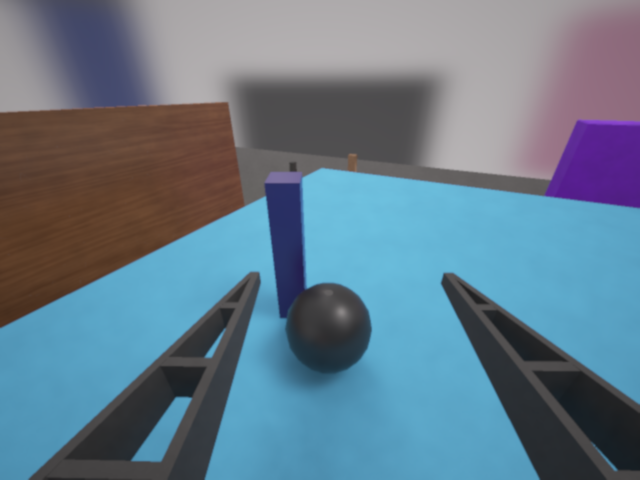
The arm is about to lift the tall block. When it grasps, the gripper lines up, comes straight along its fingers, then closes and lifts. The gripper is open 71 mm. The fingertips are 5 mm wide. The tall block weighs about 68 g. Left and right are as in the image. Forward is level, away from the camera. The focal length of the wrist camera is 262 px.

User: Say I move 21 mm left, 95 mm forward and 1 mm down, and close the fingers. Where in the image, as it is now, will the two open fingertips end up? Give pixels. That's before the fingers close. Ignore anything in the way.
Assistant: (257, 195) and (357, 195)

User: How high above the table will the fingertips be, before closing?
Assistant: 109 mm

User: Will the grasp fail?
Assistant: No.

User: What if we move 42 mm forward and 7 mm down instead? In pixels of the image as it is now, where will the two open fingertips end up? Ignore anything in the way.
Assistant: (277, 239) and (407, 239)

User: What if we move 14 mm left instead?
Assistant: (223, 277) and (404, 278)

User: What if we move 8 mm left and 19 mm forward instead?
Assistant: (250, 251) and (406, 251)

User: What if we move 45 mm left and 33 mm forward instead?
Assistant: (184, 237) and (325, 238)

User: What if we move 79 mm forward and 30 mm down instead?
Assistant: (287, 242) and (387, 242)

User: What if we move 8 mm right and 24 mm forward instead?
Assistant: (288, 246) and (439, 246)

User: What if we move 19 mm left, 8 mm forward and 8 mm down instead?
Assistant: (222, 281) and (386, 282)

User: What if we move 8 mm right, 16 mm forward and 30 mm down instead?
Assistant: (290, 305) and (431, 306)
